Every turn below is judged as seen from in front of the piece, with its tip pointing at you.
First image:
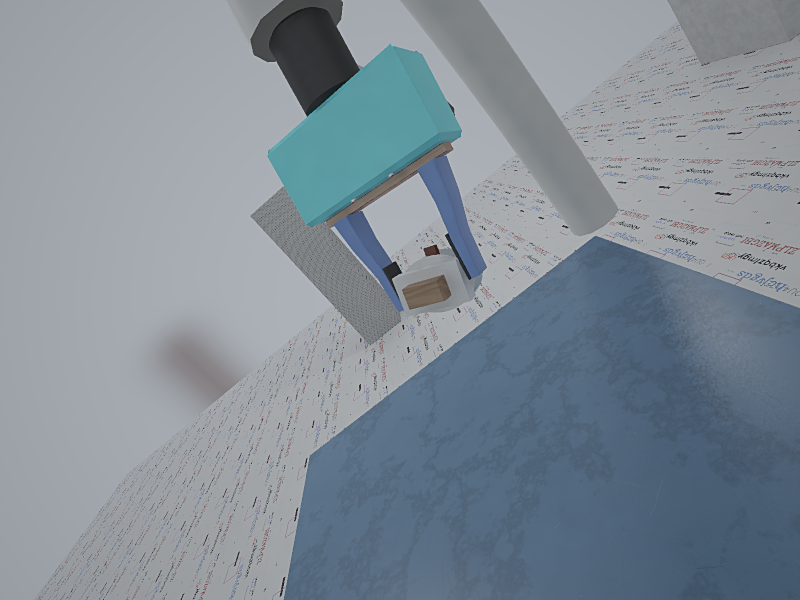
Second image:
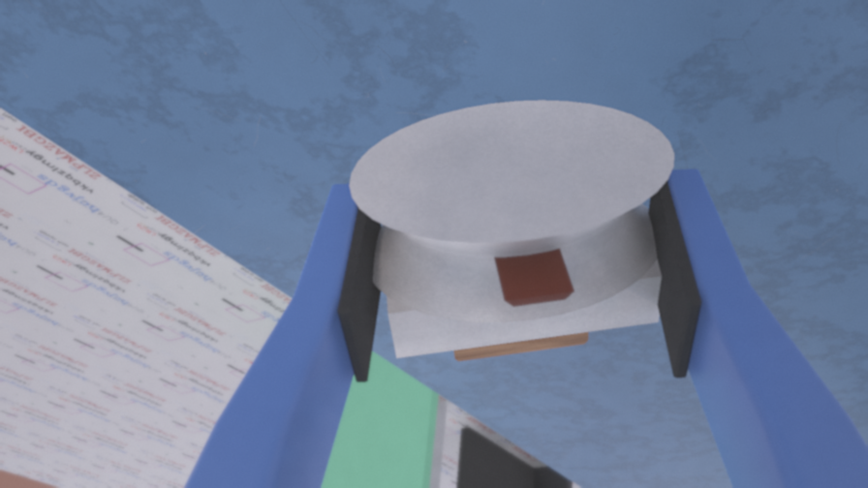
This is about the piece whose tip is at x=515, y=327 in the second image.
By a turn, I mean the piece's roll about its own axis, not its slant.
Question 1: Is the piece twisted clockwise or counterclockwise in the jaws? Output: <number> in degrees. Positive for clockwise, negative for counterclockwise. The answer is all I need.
+8.9
